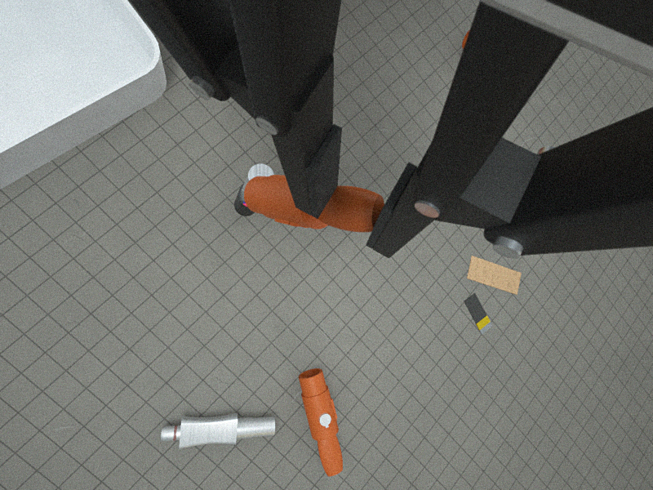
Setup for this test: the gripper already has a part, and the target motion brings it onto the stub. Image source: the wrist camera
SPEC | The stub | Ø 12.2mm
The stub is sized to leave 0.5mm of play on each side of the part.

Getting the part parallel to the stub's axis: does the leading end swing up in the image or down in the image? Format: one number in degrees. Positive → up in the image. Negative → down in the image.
-13
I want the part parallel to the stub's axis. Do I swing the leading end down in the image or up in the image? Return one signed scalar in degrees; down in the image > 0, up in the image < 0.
13
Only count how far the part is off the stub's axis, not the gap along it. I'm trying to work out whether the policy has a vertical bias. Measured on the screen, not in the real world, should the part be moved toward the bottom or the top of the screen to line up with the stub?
Top
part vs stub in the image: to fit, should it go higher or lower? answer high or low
high
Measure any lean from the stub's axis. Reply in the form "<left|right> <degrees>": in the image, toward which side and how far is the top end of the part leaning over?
right 25
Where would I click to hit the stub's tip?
x=261, y=176
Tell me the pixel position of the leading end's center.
x=260, y=194
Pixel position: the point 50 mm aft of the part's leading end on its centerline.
x=337, y=206
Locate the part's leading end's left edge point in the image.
x=243, y=194
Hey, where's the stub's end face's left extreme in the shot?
x=248, y=175
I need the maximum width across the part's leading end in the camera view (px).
37 px
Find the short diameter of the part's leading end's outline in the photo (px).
32 px
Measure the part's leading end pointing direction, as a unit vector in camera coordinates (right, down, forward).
[-0.67, -0.18, 0.72]
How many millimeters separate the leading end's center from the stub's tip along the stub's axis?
7.5 mm
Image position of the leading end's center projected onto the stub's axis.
x=263, y=172
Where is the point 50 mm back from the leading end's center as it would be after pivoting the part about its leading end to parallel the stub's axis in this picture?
x=280, y=163
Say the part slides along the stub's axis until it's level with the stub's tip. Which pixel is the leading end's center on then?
x=258, y=197
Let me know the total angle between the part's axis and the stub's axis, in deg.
29 degrees
